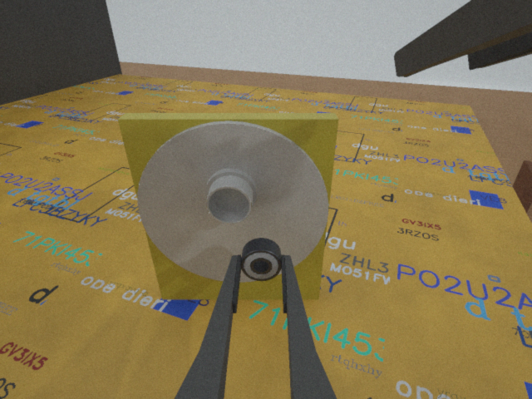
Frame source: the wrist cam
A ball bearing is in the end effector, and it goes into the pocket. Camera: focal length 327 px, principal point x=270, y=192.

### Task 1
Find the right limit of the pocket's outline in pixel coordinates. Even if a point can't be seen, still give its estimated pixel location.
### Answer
x=249, y=208
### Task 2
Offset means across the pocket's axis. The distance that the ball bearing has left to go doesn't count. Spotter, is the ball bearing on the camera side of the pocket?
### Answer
No
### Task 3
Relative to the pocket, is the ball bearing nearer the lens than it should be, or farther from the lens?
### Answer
Farther
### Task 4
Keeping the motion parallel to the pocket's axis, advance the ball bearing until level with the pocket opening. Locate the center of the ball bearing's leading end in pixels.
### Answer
x=262, y=242
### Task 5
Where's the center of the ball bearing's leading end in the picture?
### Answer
x=261, y=253
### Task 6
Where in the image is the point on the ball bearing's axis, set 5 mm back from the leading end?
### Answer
x=261, y=260
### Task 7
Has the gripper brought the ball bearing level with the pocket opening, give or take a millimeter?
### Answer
no
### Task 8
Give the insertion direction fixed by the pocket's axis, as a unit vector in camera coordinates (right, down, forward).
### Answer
[0.00, -0.51, 0.86]
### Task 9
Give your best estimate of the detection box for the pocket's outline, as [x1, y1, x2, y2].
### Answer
[208, 188, 249, 222]
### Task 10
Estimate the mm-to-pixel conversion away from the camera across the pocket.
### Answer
1.7
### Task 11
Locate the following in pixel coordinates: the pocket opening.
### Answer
x=228, y=205
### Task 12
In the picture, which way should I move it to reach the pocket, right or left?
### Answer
left
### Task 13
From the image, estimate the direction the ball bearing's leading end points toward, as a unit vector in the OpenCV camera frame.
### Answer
[0.00, -0.48, 0.88]
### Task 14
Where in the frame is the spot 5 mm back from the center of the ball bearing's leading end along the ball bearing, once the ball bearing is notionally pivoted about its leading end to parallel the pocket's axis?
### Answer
x=261, y=260
